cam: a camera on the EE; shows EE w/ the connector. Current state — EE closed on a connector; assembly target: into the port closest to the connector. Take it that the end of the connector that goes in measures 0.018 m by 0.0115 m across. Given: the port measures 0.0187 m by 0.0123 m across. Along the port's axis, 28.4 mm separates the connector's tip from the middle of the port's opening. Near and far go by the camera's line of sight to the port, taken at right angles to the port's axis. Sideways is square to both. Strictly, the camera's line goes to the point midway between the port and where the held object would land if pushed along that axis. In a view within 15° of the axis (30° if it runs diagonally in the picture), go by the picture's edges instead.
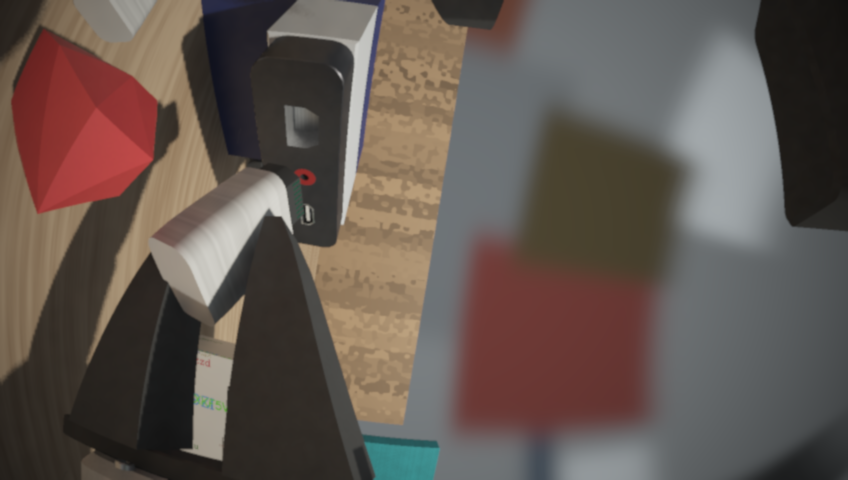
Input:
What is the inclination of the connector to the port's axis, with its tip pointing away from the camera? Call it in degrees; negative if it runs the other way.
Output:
9
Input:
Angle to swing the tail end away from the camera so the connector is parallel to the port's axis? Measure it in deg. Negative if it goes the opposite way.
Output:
9
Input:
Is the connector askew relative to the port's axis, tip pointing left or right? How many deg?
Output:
23 deg right
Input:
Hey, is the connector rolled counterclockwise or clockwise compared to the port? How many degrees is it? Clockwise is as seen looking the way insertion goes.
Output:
12 deg counterclockwise
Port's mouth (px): (302, 128)
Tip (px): (287, 192)
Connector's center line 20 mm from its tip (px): (244, 227)
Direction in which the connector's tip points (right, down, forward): [0.30, -0.54, 0.79]
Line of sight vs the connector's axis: 48 deg
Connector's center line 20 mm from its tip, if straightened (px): (267, 247)
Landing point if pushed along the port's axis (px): (311, 131)
